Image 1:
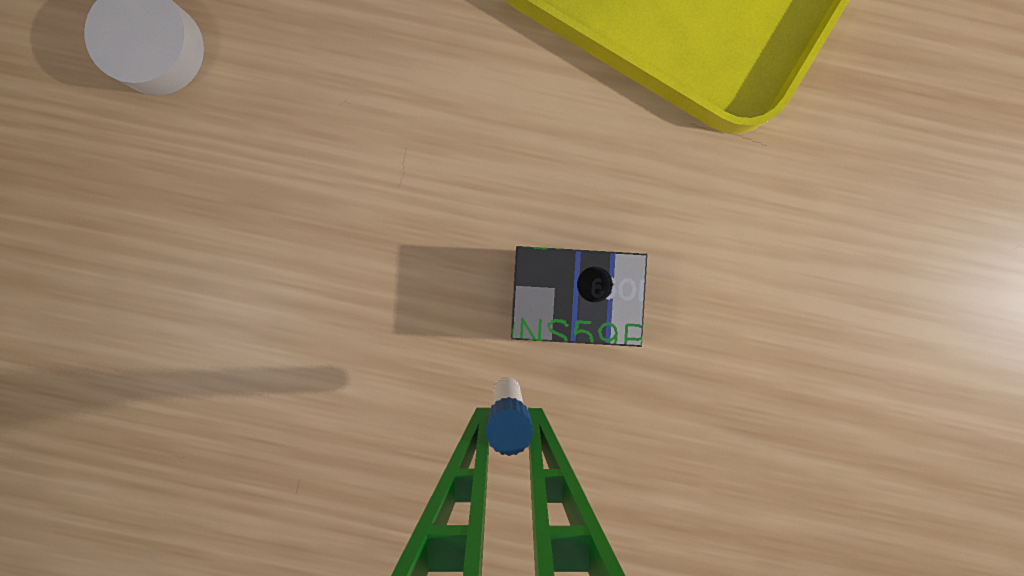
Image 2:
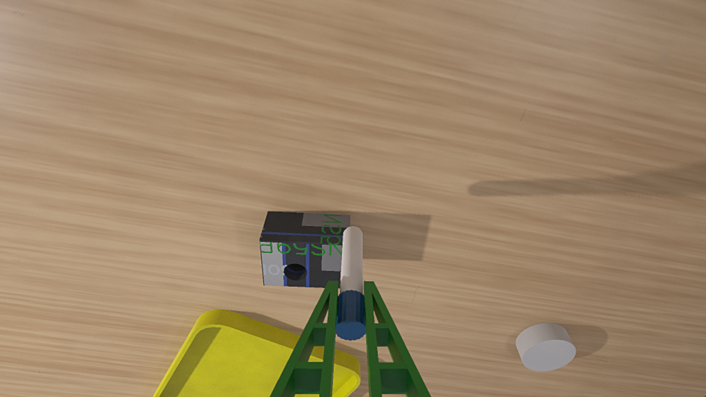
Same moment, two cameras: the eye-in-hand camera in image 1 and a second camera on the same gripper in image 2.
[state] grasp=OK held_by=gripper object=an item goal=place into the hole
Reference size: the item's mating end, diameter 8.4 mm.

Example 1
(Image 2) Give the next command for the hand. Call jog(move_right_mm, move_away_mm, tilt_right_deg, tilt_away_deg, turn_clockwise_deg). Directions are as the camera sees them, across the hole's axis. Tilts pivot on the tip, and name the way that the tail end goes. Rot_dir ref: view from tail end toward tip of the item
jog(-24.9, 35.5, 1, 0, 0)

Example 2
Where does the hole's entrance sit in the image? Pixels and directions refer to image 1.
(594, 284)

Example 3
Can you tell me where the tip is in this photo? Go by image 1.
(506, 389)

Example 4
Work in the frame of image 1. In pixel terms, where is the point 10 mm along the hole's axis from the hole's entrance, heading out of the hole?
(599, 284)

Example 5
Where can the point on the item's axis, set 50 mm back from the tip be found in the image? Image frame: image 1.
(509, 430)

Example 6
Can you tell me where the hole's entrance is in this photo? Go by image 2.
(295, 272)

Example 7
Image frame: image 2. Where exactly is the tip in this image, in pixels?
(352, 233)

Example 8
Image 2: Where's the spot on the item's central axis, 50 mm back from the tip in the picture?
(350, 327)

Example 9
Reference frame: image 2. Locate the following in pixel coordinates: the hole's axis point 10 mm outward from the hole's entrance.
(293, 287)

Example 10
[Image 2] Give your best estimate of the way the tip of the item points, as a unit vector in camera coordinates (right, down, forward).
[0.01, -0.56, 0.83]

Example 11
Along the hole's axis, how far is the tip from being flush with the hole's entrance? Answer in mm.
9.2 mm

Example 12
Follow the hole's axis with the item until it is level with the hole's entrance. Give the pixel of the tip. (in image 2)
(352, 220)

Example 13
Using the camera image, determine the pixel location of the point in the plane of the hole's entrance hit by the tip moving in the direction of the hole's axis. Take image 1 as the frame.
(506, 384)
